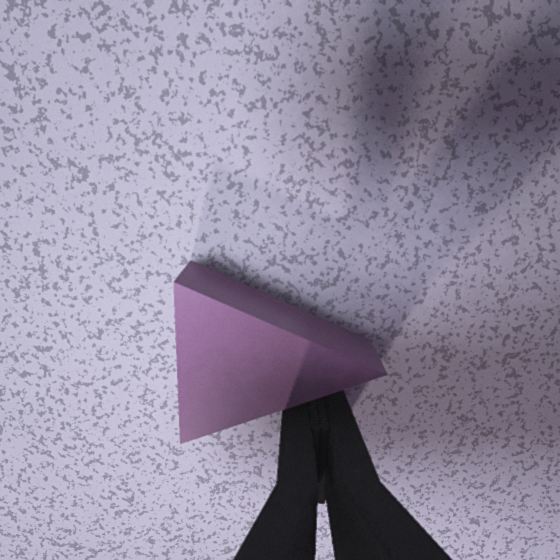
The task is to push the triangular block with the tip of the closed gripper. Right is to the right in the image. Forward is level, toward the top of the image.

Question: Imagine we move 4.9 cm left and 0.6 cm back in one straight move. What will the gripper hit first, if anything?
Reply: The triangular block
